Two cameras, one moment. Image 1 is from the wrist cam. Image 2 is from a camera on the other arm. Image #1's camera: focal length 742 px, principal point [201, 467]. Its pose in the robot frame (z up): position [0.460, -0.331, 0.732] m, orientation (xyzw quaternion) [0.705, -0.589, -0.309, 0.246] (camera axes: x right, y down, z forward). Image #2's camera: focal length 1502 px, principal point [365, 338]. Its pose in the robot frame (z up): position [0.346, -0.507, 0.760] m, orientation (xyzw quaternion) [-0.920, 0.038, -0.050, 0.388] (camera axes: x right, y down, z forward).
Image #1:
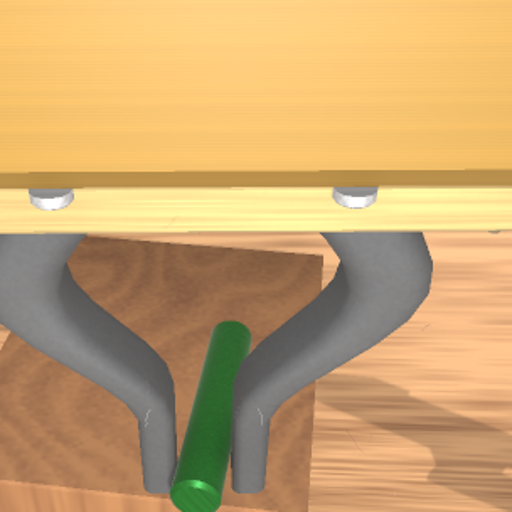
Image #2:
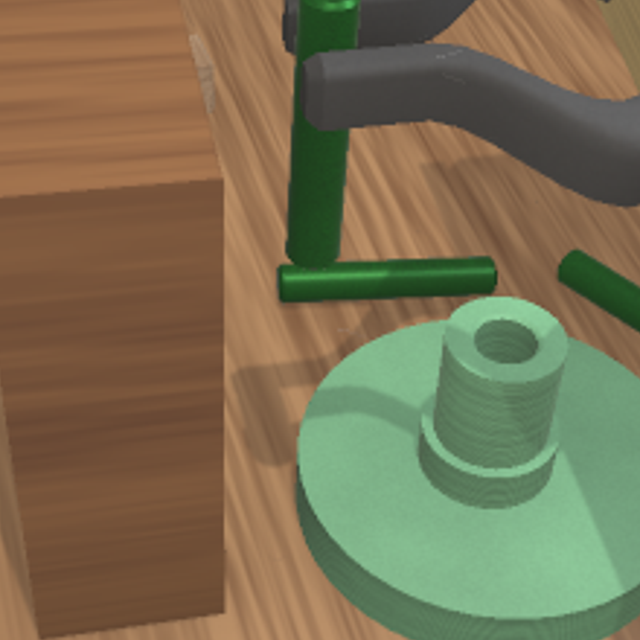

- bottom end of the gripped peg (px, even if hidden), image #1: [232, 335]
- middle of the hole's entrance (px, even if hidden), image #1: [255, 121]
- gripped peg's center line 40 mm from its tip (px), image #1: [201, 470]
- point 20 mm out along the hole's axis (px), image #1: [245, 165]
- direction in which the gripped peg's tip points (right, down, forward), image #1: [0.16, -0.70, 0.70]
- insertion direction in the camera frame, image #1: [0.15, -0.71, 0.69]
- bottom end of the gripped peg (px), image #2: [312, 255]
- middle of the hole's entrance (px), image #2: [506, 338]
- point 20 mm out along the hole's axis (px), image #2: [522, 250]
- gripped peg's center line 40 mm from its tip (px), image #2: [326, 35]
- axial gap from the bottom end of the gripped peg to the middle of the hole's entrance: 22.7 mm
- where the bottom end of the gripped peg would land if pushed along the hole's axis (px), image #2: [307, 357]
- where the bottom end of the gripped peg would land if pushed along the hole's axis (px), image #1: [243, 277]
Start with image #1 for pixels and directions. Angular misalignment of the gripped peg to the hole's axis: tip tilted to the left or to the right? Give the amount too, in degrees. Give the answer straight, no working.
right, 1°
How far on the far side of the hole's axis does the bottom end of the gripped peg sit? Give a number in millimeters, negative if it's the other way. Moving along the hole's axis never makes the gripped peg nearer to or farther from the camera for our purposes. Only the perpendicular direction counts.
34.6
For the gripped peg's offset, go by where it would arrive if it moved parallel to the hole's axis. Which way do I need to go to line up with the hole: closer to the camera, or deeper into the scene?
Closer to the camera.
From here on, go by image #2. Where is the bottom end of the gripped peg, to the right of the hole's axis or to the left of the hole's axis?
left
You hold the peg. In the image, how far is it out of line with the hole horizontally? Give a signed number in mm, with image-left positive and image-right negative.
+33.3 mm
